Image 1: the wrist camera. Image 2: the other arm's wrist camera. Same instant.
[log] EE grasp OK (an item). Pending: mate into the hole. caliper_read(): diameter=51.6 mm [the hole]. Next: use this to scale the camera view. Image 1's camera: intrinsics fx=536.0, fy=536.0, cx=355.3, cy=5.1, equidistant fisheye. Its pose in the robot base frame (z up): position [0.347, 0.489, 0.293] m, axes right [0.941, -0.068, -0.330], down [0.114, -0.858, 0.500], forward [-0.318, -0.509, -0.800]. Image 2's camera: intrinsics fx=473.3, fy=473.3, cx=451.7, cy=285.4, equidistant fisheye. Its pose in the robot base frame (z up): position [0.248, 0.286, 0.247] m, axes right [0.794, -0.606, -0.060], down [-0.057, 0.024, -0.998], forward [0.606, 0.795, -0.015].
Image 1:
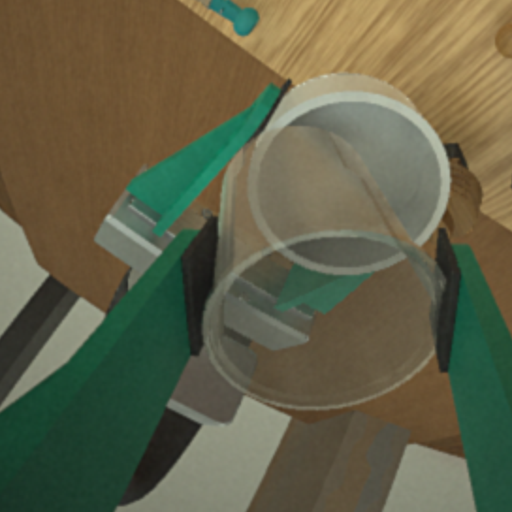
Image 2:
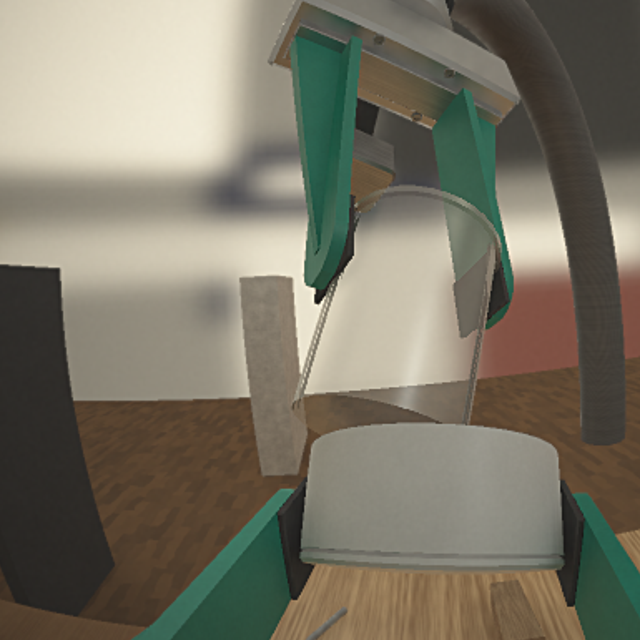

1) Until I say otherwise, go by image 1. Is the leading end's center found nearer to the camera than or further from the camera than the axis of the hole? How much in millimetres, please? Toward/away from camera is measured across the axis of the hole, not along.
Nearer, 2.0 mm

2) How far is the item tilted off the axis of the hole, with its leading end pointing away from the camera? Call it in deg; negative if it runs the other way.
-4

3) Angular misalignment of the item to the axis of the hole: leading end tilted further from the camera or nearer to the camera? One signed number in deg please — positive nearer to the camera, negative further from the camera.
+4

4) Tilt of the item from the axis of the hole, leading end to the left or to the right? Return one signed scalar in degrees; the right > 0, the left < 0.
-7
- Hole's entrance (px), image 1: [350, 190]
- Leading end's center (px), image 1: [296, 194]
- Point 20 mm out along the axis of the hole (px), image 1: [356, 222]
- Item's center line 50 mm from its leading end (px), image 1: [326, 314]
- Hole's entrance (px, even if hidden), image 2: [434, 462]
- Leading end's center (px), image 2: [377, 432]
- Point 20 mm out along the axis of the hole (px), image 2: [436, 384]
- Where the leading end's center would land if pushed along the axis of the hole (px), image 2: [375, 451]
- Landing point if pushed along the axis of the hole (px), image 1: [296, 187]
